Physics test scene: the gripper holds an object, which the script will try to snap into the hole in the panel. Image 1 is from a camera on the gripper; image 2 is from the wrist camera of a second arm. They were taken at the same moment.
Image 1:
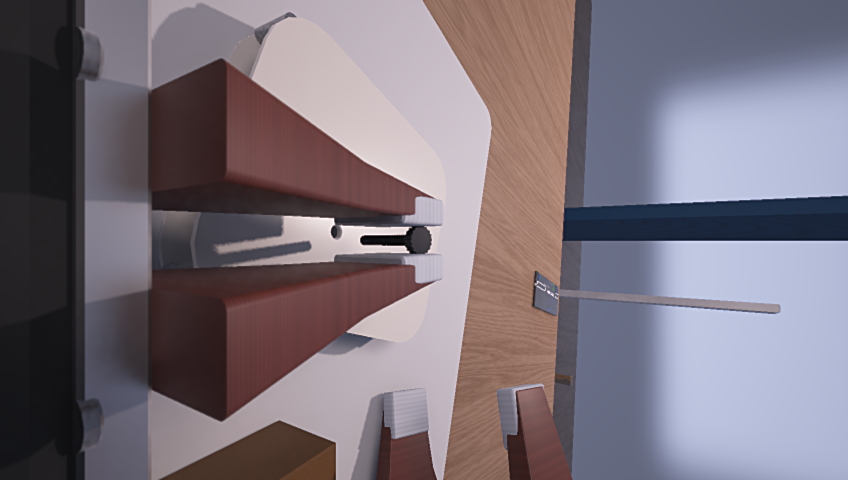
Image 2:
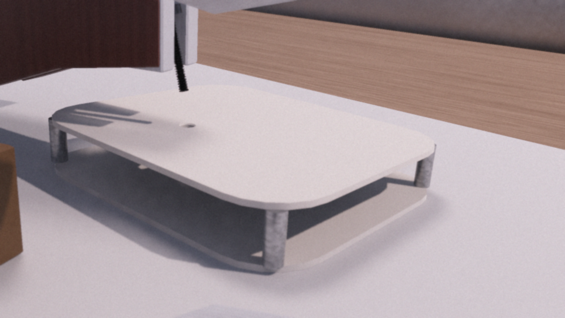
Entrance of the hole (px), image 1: (336, 231)
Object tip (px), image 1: (363, 240)
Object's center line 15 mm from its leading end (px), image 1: (397, 240)
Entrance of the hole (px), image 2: (187, 125)
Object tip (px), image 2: (183, 91)
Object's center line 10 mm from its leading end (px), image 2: (177, 56)
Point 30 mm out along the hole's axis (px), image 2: (189, 21)
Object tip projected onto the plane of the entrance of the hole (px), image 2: (183, 127)
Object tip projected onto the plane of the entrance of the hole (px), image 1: (336, 240)
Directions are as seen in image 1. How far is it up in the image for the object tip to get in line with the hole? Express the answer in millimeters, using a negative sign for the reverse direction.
+2.6
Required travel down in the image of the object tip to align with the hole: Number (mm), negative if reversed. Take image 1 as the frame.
-2.6
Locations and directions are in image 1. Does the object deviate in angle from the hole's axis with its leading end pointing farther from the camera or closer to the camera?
Farther
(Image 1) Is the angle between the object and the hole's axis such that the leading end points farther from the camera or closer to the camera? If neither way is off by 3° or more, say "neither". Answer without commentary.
Farther
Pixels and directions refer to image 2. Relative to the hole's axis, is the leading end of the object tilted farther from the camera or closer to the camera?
Closer
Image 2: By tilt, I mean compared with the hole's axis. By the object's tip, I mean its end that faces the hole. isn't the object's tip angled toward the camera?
yes
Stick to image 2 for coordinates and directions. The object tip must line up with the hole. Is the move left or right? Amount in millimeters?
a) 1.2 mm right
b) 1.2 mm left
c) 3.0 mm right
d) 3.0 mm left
a
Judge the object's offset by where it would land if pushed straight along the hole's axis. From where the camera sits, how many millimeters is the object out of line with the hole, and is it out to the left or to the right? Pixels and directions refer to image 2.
1.2 mm, to the left
